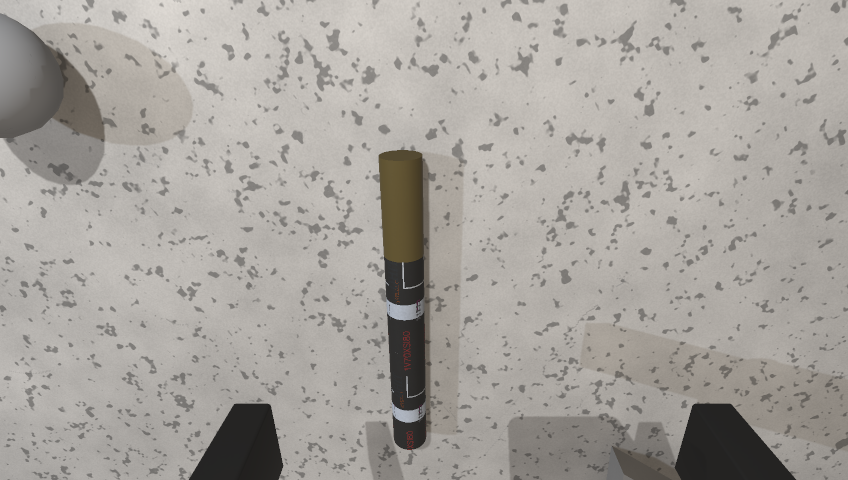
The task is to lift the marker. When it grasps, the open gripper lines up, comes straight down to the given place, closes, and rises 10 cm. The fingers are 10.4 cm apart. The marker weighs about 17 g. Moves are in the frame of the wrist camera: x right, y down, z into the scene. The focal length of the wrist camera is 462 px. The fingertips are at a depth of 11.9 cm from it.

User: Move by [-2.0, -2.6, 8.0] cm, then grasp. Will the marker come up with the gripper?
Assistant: Yes
